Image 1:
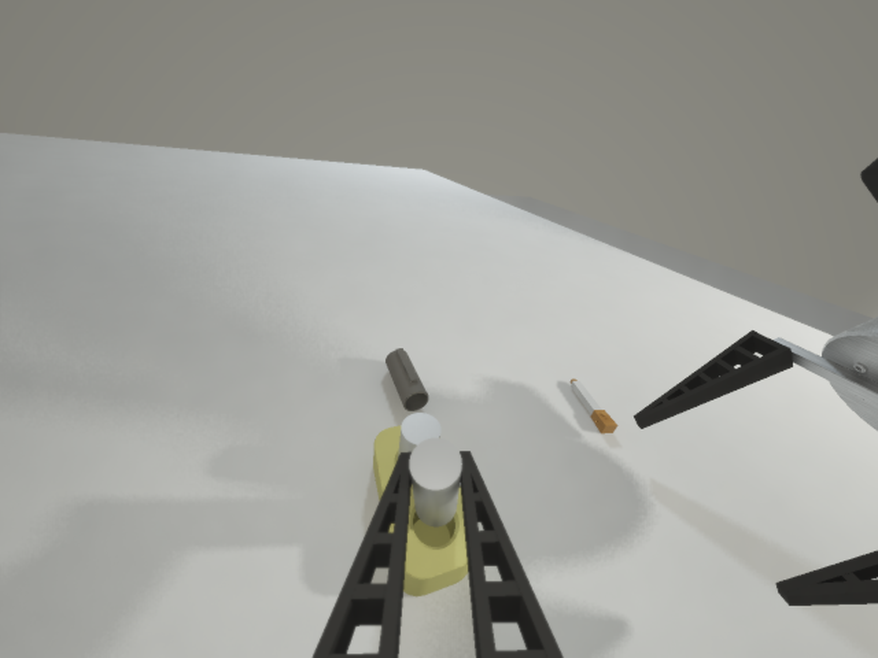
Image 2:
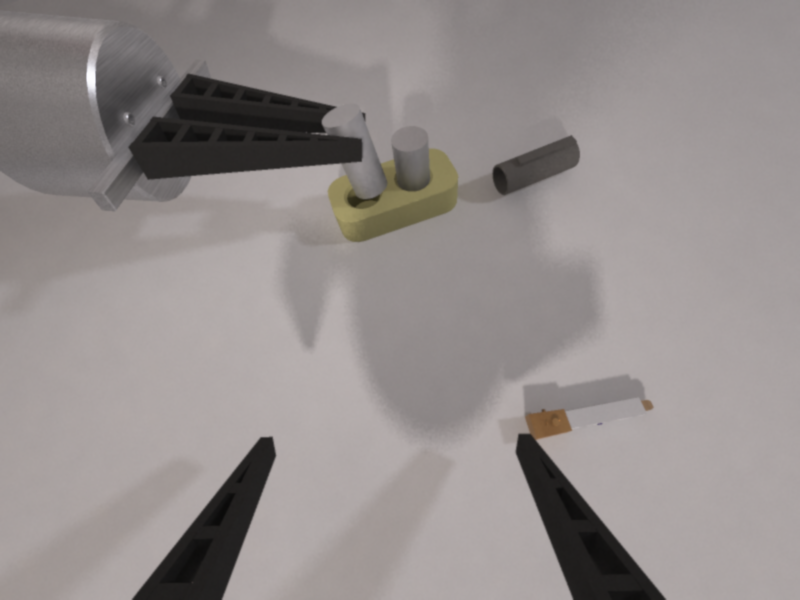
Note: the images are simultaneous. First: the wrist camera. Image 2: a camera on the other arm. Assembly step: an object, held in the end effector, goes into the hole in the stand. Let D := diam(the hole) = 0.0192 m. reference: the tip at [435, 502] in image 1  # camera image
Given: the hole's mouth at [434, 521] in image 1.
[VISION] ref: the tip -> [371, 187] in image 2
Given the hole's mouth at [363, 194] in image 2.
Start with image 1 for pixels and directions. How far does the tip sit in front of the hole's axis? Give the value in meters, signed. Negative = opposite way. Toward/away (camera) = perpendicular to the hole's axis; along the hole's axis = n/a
-0.0054
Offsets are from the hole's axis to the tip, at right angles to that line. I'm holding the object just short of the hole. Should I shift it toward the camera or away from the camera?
I should shift it toward the camera.
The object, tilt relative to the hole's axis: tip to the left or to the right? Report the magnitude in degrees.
Right, 5 deg
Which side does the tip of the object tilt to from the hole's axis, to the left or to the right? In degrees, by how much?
Right, 5 deg
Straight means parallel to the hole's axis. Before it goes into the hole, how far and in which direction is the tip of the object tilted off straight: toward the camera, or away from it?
12° away from the camera
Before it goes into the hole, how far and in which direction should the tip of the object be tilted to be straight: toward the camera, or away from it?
12° toward the camera
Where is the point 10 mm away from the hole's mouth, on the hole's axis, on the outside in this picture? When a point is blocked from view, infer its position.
[437, 509]
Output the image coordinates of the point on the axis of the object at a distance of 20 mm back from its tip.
[435, 485]
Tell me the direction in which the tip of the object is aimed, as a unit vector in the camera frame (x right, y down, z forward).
[0.00, 0.73, 0.68]
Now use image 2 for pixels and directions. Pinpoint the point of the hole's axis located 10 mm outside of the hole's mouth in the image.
[359, 180]
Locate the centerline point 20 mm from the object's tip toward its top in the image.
[357, 155]
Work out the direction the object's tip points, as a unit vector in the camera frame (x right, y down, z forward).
[0.28, 0.55, 0.79]
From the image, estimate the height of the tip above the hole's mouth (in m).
0.0046 m
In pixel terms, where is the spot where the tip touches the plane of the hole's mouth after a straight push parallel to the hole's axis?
[372, 193]
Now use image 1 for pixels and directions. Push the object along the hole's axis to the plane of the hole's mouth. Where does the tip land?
[434, 508]
